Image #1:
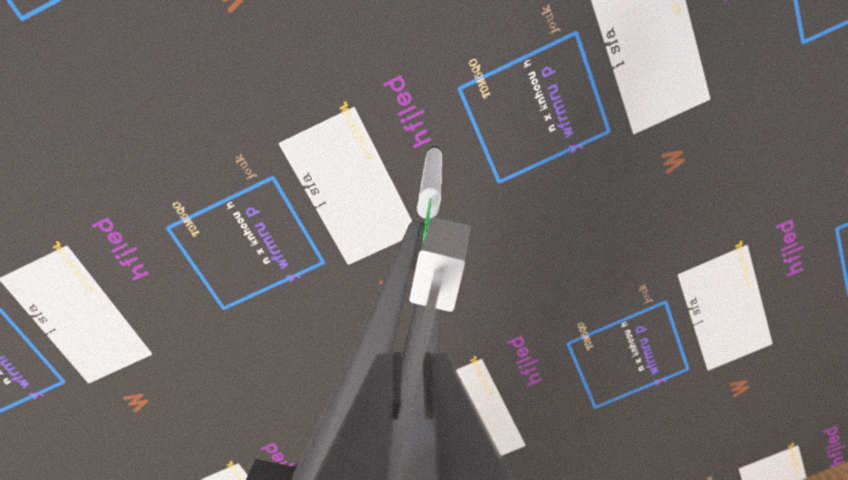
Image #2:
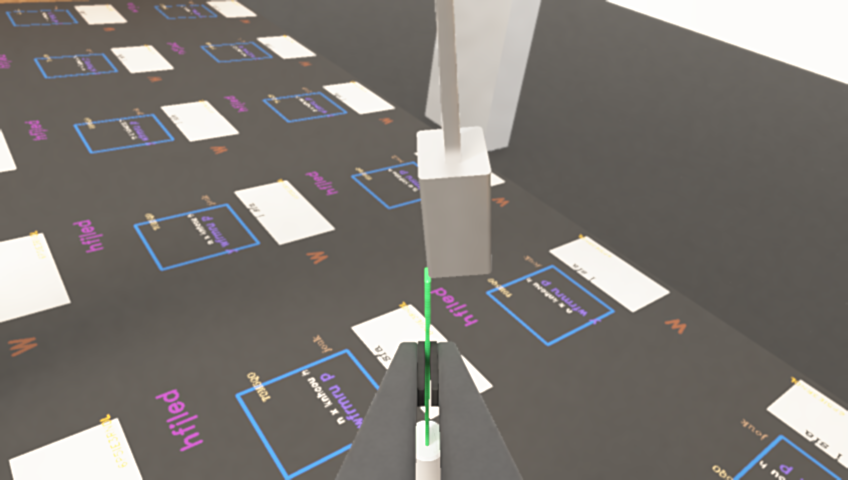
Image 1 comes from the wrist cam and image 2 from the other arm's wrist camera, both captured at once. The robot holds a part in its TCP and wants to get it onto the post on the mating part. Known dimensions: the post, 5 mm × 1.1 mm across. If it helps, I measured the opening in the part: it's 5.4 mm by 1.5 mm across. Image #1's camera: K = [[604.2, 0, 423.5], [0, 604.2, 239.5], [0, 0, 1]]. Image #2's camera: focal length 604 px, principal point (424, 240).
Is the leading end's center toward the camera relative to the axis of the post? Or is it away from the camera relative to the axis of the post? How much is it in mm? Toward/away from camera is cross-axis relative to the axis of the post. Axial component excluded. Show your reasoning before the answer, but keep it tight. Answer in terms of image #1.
Image #1: leading end at (445, 244), post at (425, 244)
Image #2: leading end at (457, 249), post at (427, 273)
Let g be the gap along the axis, d the offset away from image #1's camera, and s the offset to the right in image #1
s ≈ 6.1 mm
In image #1 it looks -0.7 mm out along the axis: 0.33 g + 0.94 d - 0.05 s = -0.7
In image #2 it looks 4.7 mm out along the axis: 0.82 g - 0.56 d + 0.1 s = 4.7
Solving: g = 3.8 mm, d = -1.8 mm
Answer: 1.8 mm toward

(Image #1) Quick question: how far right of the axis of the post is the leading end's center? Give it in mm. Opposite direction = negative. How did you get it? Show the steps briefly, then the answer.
Leading end at (445, 244), post at (425, 244)
Gap along the axis ≈ 3.8 mm
Pushed straight on, it lands at (445, 240)
Its miss has a component of 20.4 px right
Scale that way ≈ 3.33 px/mm
Offset = 20.4 / 3.33 = 6.1 mm
Answer: 6.1

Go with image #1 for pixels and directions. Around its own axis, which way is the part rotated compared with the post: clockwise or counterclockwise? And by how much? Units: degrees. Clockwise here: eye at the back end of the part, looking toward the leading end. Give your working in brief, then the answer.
Across its leading end, its midline runs from (426, 240) to (465, 249)
Matched to the post, that would run from (426, 239) to (465, 249)
So it's rolled about 1° counterclockwise
Answer: 1 degree counterclockwise

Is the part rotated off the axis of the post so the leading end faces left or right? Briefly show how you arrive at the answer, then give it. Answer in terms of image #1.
Leading end at (445, 244)
50 mm back along its center line: (421, 344)
If it were straight, that would be at (445, 320)
The difference has a component of 22.6 px left
At about 4.6 px/mm, that's 22.6 / 4.6 = 4.9 mm
Its back end leans asin(4.9 / 50) = 6° that way, so its leading end points right
Answer: Right

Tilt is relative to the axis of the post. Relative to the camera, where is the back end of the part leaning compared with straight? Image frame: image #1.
Away from the camera

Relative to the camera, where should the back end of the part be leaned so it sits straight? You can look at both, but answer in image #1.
Toward the camera

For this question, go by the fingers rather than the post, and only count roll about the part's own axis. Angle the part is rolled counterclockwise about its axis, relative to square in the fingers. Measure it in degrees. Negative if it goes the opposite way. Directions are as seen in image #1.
-10
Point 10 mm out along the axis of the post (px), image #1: (423, 256)
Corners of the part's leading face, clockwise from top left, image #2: (425, 226), (483, 222), (491, 274), (428, 279)
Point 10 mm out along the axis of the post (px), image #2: (427, 229)
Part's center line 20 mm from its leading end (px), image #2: (452, 162)
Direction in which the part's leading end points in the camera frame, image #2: [0.07, 0.77, 0.64]
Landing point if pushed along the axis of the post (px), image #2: (456, 265)
